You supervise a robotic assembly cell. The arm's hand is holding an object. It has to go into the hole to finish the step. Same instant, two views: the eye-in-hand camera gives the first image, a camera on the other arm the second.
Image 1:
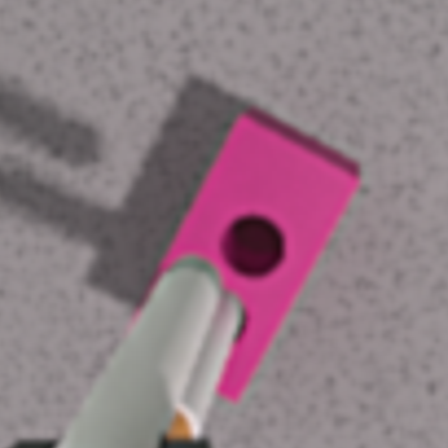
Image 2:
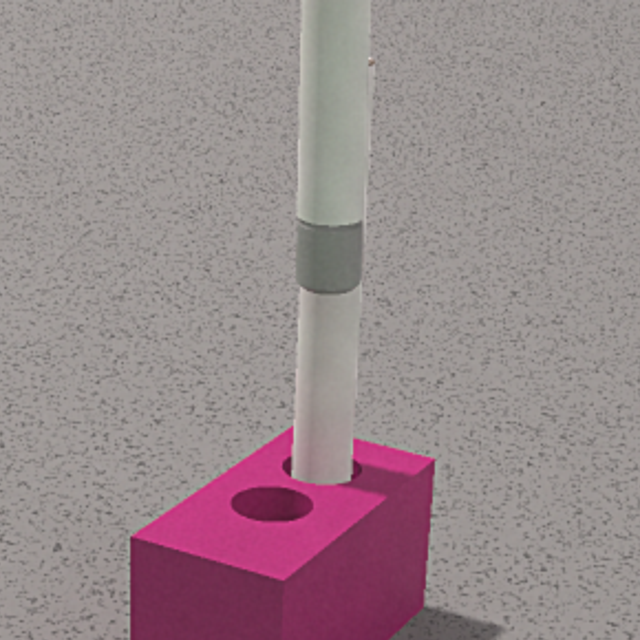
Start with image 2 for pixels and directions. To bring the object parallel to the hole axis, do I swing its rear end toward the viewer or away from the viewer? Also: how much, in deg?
0°
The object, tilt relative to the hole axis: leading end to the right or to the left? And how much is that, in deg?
1° right
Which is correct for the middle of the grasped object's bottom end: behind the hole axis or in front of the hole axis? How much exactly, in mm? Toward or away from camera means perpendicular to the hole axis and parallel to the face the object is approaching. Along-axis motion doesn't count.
0.8 mm in front
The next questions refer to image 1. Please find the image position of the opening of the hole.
[253, 246]
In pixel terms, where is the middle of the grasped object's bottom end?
[193, 282]
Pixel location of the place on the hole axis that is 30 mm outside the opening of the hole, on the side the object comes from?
[239, 279]
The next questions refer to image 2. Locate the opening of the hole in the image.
[272, 504]
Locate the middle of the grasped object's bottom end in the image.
[328, 286]
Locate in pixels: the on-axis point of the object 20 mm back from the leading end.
[331, 156]
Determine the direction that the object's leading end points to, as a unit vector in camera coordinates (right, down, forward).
[-0.03, 0.90, 0.44]
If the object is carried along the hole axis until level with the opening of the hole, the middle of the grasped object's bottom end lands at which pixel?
[317, 508]
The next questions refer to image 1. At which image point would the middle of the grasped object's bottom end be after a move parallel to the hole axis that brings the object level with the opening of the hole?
[217, 241]
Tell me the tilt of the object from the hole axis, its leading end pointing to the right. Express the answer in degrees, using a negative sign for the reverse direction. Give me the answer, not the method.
-1
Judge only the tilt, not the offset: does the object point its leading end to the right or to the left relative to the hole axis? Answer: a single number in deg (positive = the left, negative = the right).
1
